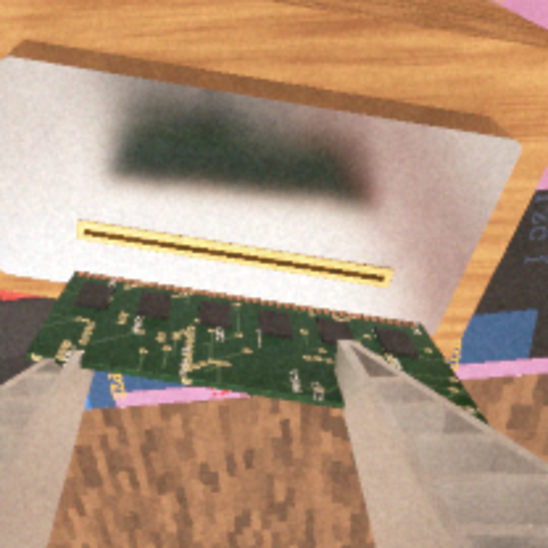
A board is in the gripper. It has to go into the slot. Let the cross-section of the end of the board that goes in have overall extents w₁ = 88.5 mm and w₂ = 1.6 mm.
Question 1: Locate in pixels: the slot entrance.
[235, 255]

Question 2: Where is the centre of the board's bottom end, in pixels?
[246, 298]

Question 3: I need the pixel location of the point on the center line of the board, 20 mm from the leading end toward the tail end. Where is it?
[249, 331]

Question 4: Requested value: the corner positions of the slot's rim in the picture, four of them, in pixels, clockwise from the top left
[89, 229], [379, 275], [377, 281], [89, 236]

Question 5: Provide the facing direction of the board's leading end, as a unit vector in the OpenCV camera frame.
[0.08, -0.43, 0.90]

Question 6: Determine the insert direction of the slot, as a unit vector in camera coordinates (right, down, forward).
[0.06, -0.59, 0.81]

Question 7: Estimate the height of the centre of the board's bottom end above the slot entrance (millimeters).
28.7

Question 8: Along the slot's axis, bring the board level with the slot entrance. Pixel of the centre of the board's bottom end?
[242, 245]

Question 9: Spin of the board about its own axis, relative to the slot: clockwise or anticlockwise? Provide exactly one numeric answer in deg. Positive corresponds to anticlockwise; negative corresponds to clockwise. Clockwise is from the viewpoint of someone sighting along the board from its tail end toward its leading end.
+1

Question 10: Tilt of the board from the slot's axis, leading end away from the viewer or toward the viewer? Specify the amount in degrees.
11° away

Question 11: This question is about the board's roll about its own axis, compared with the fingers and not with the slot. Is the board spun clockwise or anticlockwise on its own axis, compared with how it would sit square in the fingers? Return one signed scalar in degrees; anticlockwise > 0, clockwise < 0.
-9

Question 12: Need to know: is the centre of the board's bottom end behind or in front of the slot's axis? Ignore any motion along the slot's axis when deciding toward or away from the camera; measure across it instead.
in front

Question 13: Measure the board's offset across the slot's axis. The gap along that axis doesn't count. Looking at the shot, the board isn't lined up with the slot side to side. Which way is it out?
Right
